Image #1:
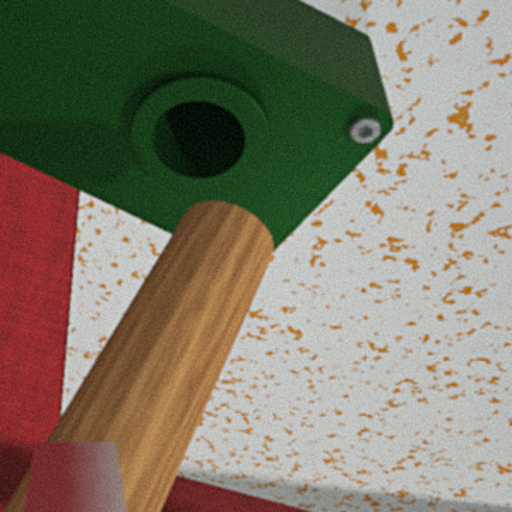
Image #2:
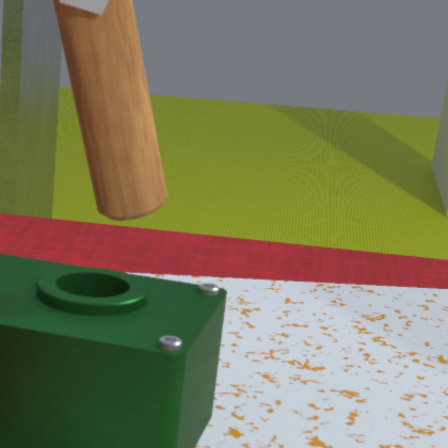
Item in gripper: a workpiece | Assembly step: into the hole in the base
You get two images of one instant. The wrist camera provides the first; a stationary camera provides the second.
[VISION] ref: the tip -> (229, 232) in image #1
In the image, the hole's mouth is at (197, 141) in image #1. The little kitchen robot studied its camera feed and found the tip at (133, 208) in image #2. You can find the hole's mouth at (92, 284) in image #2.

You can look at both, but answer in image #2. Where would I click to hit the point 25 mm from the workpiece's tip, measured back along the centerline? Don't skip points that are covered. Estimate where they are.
(117, 125)
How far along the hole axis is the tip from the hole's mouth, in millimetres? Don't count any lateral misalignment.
25.4 mm
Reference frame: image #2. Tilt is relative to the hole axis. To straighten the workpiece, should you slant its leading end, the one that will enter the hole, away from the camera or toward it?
toward
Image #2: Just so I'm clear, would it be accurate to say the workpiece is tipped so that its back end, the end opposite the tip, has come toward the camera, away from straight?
Yes
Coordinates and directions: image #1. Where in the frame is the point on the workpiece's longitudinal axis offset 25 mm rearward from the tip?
(184, 316)
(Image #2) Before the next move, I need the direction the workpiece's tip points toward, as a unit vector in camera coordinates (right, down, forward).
[0.23, 0.84, 0.49]
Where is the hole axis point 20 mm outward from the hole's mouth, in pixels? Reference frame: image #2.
(97, 220)
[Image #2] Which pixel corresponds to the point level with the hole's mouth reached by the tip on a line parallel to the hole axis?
(126, 291)
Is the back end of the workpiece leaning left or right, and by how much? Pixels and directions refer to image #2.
Left, 15°
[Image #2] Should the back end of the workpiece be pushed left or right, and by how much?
Right, 15°
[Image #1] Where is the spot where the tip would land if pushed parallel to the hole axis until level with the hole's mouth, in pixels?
(234, 164)
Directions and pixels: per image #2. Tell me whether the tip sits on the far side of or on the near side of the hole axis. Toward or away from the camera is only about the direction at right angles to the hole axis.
Near side
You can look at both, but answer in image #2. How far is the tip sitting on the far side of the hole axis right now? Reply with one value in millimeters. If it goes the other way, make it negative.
-4.1
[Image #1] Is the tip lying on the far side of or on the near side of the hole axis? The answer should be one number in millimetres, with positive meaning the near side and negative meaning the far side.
-5.8
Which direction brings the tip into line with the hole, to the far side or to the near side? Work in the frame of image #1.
Near side
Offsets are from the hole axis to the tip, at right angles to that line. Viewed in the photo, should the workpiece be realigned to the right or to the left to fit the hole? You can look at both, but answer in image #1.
Left
